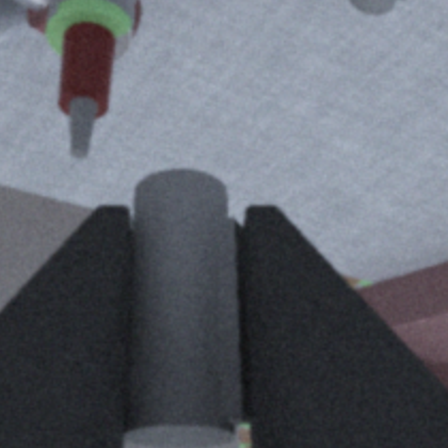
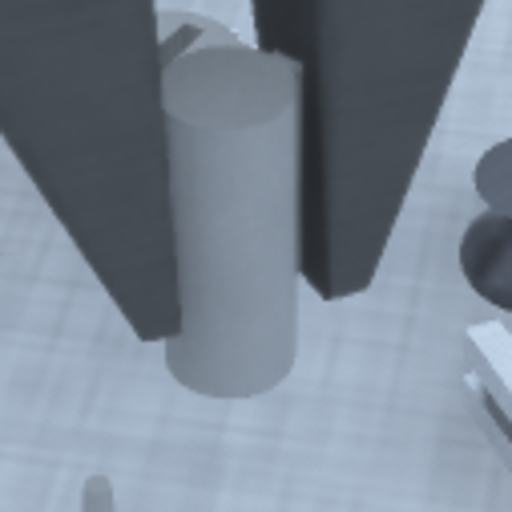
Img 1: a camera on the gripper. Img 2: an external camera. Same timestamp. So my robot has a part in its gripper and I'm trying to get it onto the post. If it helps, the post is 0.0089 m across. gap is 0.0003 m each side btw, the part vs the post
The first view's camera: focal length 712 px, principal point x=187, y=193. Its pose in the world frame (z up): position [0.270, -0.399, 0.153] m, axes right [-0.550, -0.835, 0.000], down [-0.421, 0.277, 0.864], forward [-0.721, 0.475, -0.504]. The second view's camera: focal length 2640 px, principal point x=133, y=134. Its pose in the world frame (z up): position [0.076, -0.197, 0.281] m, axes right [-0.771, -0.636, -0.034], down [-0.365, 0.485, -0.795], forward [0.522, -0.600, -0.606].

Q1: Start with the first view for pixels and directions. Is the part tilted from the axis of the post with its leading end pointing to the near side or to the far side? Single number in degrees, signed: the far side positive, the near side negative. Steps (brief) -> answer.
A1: Leading end at x=180, y=192
30 mm back along its center line: x=179, y=410
If it were straight, that would be at x=179, y=410
The difference has a component of 0.0 px to the far side
At about 2.16 px/mm, that's 0.0 / 2.16 = 0.0 mm
Its back end leans asin(0.0 / 30) = 0° that way
=> 0

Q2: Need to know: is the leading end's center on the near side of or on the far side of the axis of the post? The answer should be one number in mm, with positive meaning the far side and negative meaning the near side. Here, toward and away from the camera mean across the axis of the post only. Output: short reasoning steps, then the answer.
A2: The first view: leading end at x=180, y=192, post at x=79, y=154
The second view: leading end at x=230, y=356, post at x=97, y=484
Let g be the gap along the axis, d the offset away from the first view's camera, and s the offset to the right in the first view
s ≈ 15.0 mm
In the first view it looks 3.9 mm out along the axis: 0.84 g + 0.54 d - 0.04 s = 3.9
In the second view it looks 11.8 mm out along the axis: 0.71 g - 0.7 d + 0.1 s = 11.8
Solving: g = 9.0 mm, d = -5.6 mm
=> -5.6
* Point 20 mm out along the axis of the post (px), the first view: x=67, y=276
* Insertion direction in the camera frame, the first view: [0.00, -0.86, 0.50]
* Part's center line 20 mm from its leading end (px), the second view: x=227, y=199
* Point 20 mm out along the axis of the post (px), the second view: x=88, y=332
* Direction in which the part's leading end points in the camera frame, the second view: [0.03, 0.79, 0.61]
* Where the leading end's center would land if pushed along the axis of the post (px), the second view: x=231, y=422
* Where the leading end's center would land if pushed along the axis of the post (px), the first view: x=181, y=139
